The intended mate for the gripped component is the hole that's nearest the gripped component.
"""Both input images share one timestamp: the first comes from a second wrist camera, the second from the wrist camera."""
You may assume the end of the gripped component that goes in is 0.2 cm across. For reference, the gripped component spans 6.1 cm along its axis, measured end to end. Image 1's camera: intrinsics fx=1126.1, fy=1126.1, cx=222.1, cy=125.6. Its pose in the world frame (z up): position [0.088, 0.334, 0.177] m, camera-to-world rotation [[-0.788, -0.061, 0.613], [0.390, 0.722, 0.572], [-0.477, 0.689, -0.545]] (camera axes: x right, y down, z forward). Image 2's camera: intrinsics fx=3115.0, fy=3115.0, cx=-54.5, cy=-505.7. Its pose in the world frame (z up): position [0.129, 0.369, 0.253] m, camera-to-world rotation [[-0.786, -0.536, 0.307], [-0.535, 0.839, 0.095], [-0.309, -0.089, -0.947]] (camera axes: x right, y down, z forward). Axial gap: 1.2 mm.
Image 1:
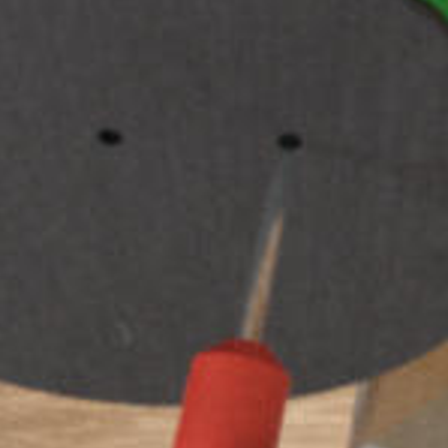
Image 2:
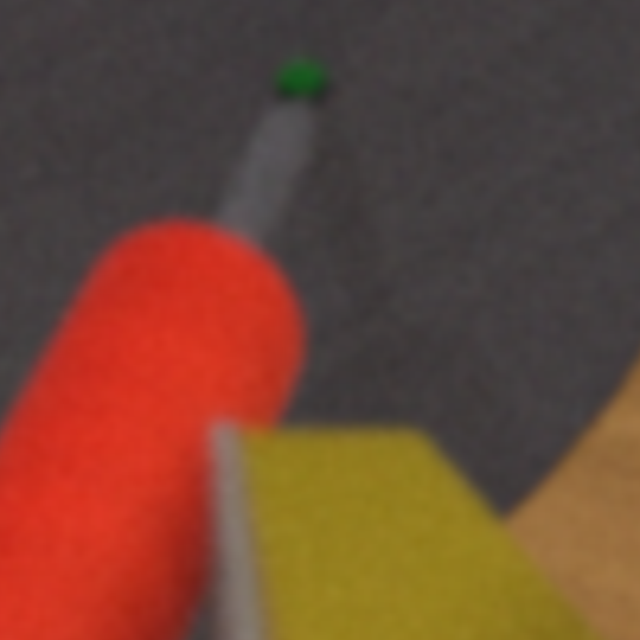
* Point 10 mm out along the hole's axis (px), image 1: [284, 234]
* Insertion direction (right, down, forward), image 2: [0.07, -0.25, 0.97]
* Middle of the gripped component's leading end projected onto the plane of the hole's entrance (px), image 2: [303, 86]
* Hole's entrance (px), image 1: [289, 141]
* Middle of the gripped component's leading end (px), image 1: [289, 151]
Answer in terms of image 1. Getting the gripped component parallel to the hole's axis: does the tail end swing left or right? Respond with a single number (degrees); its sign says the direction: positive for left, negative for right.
-8
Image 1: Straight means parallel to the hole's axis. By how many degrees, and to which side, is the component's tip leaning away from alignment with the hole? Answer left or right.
8 degrees, right
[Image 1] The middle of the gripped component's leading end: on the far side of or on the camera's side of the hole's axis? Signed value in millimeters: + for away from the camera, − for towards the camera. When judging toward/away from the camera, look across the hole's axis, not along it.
0.0
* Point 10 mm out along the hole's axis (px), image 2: [313, 196]
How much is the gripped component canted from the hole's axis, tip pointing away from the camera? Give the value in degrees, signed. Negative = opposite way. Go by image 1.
-11
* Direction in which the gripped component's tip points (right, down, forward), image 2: [0.31, -0.23, 0.92]
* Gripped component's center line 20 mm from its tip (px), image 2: [193, 325]
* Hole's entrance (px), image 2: [302, 86]
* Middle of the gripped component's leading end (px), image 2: [304, 98]
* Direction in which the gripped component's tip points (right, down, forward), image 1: [0.22, -0.86, 0.46]
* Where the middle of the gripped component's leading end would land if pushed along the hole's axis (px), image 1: [290, 141]
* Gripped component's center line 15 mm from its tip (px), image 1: [255, 311]
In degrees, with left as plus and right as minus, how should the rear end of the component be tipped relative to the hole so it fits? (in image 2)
-14°
